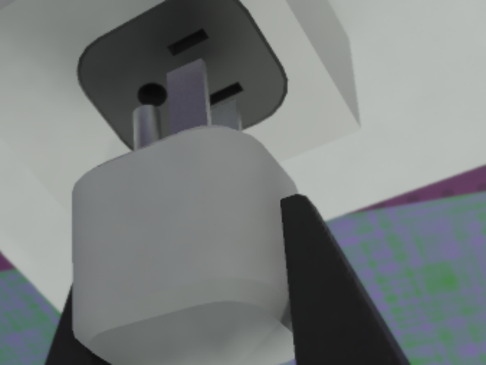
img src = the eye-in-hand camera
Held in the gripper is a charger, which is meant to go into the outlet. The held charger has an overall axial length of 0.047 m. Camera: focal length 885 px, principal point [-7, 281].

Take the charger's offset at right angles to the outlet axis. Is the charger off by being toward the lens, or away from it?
Toward the lens, 2.5 mm.

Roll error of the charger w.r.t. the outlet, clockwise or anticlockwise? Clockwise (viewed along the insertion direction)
Clockwise

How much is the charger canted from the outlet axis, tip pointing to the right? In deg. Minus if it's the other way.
-7

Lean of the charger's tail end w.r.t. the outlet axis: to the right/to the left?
Right

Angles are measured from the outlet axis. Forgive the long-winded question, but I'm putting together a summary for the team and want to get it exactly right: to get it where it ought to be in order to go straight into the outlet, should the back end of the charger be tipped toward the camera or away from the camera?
Toward

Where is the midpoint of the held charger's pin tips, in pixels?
[176, 98]

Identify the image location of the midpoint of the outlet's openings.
[180, 81]

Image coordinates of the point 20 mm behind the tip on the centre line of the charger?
[183, 195]

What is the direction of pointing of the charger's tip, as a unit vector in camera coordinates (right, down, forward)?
[0.03, -0.89, 0.46]

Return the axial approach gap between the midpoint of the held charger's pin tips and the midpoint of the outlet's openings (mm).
8.7 mm

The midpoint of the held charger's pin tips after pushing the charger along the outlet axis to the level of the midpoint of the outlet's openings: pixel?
[178, 69]

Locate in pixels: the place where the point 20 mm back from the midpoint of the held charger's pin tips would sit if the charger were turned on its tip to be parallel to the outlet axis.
[169, 174]

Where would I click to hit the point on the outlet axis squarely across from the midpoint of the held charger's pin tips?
[177, 110]
